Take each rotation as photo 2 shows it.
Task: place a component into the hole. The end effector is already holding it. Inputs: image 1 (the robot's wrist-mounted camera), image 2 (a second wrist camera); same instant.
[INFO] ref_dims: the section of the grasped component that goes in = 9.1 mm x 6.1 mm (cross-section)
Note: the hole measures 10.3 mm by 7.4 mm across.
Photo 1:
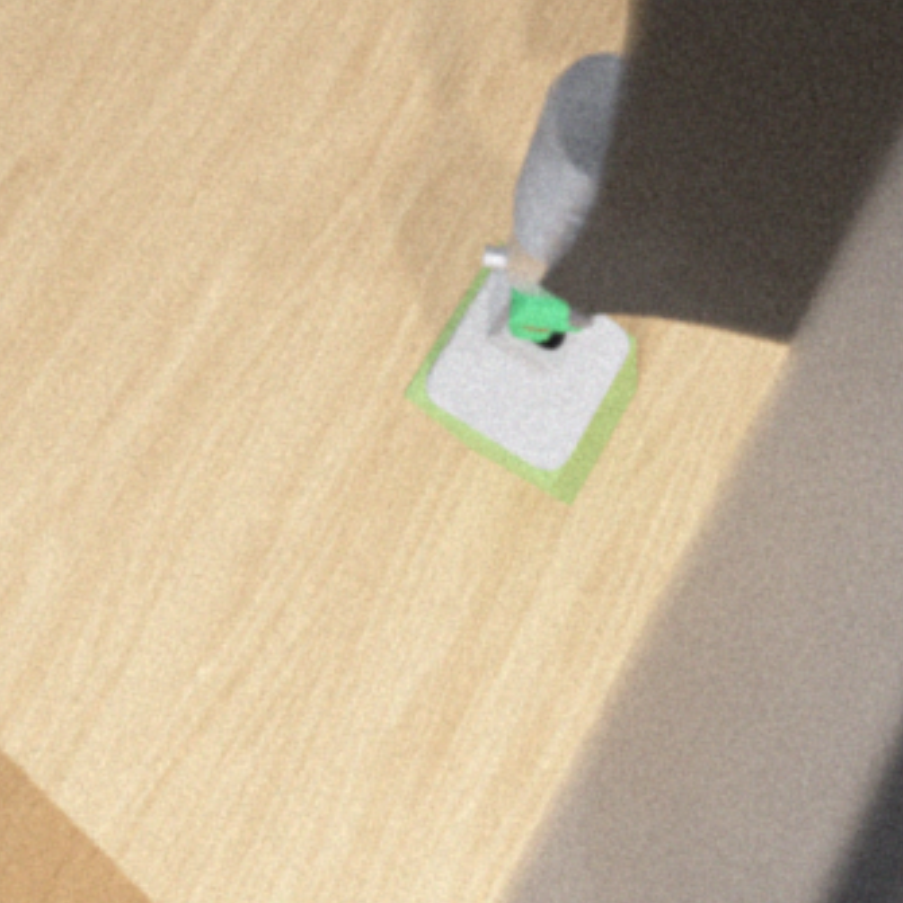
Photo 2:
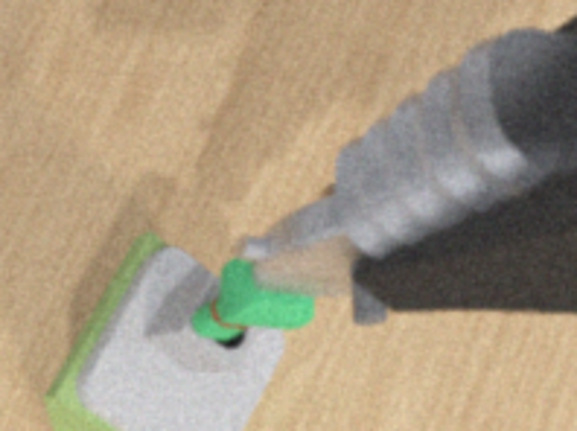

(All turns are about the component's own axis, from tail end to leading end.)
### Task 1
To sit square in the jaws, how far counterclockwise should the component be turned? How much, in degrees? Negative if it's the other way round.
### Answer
-26

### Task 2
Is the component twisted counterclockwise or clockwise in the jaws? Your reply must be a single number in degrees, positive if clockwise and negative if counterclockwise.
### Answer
-26
